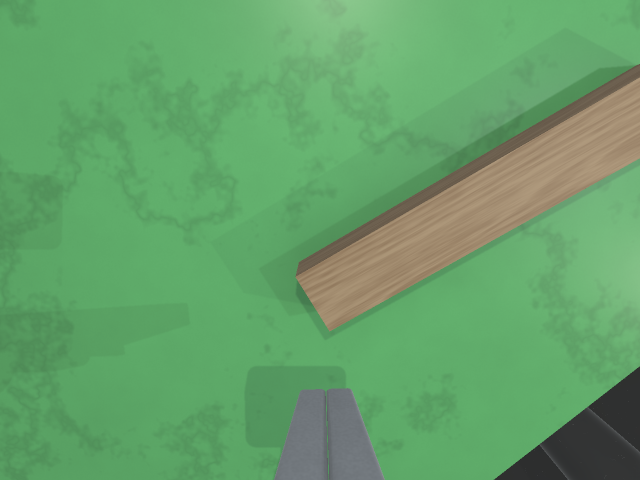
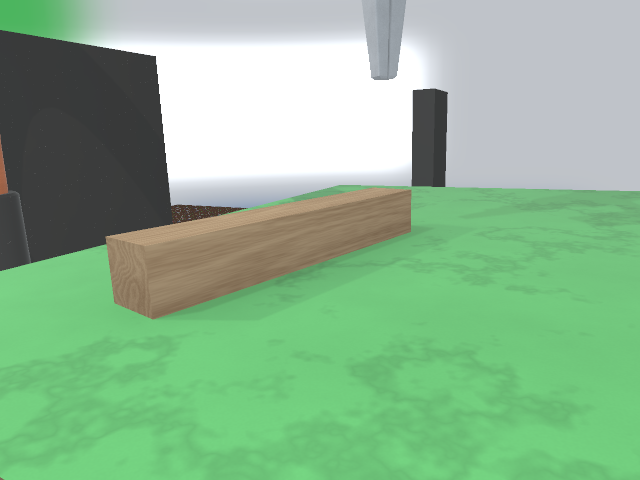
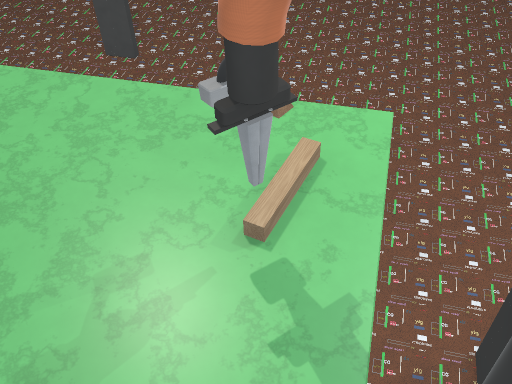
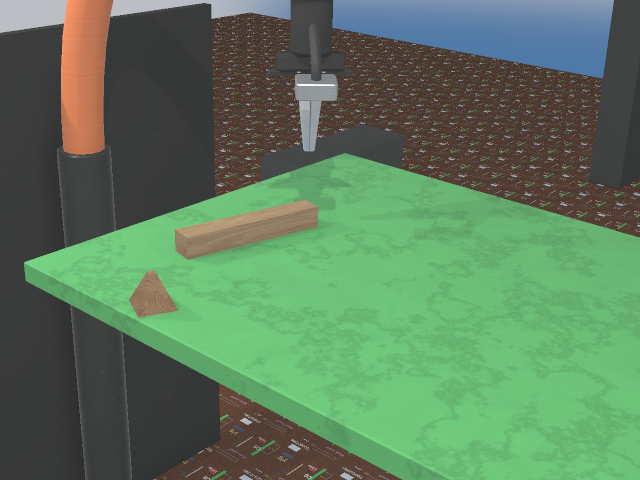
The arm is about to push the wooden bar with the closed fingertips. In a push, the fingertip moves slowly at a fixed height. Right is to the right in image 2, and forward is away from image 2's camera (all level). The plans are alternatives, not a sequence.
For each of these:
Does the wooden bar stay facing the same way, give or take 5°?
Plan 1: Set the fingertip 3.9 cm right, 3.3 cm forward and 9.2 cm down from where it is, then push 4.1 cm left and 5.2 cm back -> Yes.
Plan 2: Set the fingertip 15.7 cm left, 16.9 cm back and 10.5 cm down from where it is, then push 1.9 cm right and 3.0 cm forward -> Yes.
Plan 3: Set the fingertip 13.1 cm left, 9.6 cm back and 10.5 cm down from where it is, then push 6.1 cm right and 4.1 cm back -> No.
